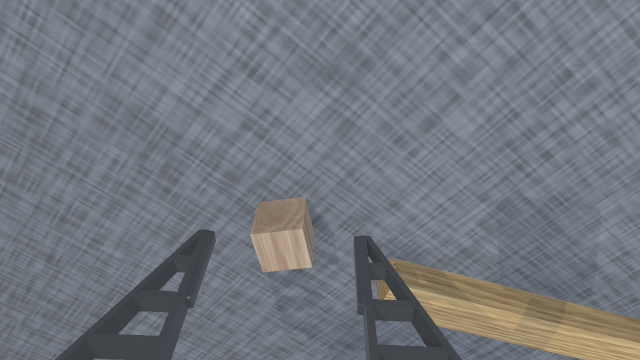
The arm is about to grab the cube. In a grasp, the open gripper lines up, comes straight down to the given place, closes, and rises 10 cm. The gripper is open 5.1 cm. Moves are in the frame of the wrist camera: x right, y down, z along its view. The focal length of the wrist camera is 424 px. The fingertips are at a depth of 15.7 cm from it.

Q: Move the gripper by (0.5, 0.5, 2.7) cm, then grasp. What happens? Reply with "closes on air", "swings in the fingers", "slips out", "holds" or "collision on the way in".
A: holds
